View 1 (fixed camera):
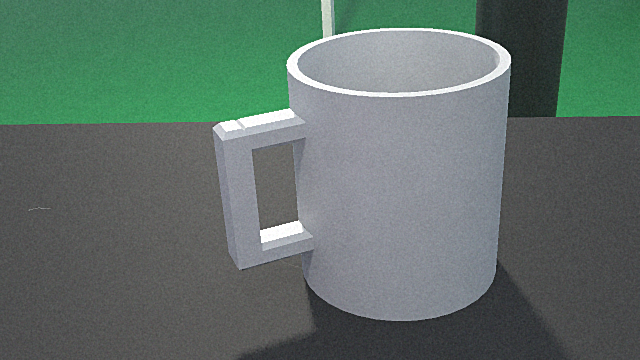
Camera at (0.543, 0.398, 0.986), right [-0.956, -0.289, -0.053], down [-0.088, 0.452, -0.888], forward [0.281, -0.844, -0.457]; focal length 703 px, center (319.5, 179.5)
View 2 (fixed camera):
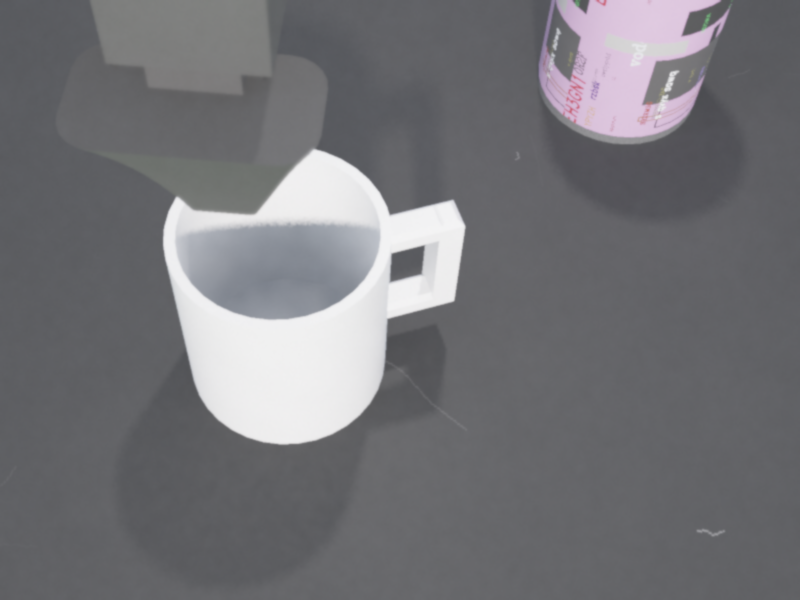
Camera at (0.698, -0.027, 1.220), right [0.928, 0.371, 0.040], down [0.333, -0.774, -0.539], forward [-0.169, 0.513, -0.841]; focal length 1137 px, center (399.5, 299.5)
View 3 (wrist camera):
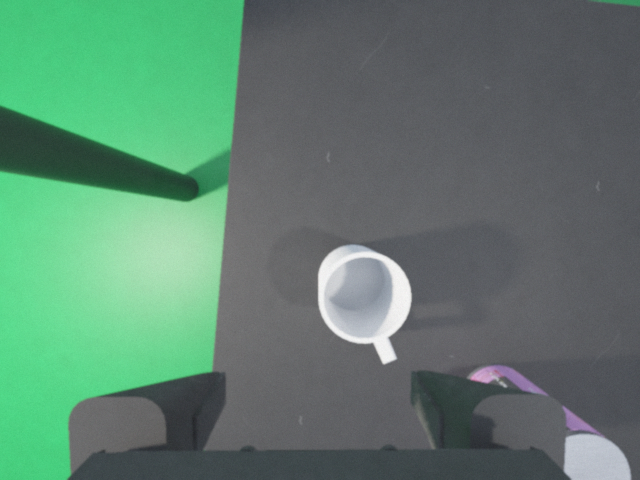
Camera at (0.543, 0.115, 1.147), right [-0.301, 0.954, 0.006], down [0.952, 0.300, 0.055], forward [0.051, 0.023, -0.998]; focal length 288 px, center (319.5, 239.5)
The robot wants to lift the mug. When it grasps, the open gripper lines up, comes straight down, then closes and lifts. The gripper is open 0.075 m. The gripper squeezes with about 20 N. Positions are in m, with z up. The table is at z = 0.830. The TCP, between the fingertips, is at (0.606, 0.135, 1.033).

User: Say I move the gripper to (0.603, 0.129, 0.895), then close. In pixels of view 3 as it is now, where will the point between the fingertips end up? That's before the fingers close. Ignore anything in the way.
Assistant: (313, 294)

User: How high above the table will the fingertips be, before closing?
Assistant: 0.065 m

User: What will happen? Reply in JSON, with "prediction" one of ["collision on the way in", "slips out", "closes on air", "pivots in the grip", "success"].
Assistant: {"prediction": "success"}
